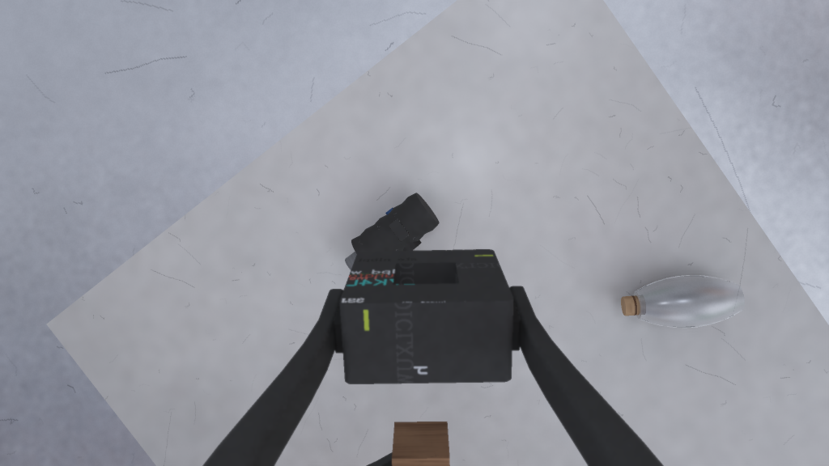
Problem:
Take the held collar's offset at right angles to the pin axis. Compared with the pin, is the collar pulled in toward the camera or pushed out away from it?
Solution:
Pushed out
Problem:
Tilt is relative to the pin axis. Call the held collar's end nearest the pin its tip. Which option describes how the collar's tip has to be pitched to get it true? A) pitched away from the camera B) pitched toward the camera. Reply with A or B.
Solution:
A
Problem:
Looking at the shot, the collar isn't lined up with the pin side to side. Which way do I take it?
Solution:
Left
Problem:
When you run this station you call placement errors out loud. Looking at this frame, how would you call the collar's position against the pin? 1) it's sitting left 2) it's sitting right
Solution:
2
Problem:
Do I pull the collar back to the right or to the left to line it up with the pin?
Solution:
left
